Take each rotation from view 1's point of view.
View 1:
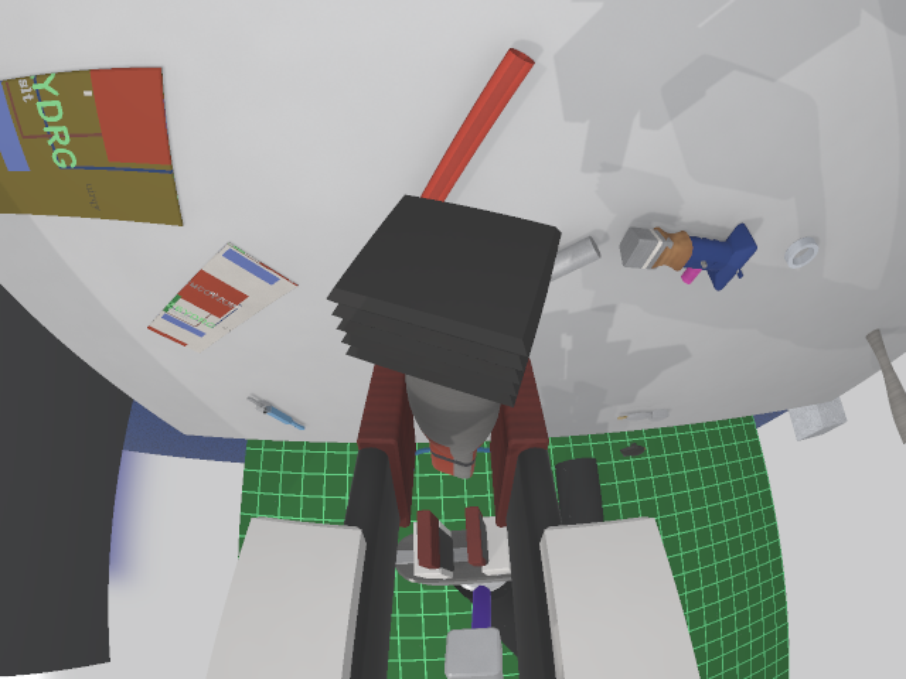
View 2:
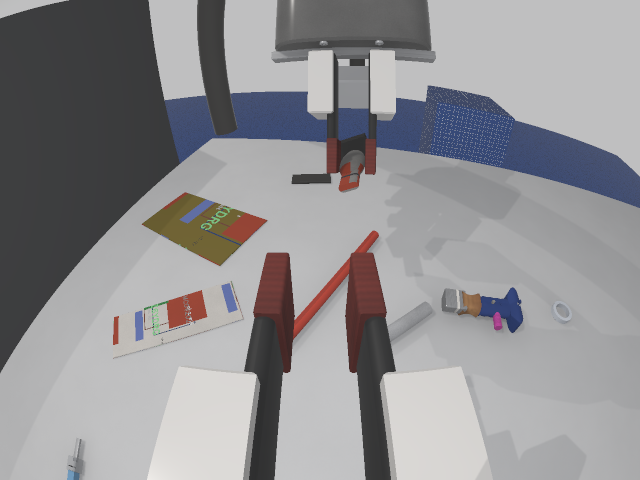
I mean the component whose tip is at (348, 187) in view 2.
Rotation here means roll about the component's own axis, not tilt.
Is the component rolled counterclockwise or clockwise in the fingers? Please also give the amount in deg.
Clockwise, 19.7 degrees
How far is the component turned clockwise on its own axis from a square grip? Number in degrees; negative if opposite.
19.7
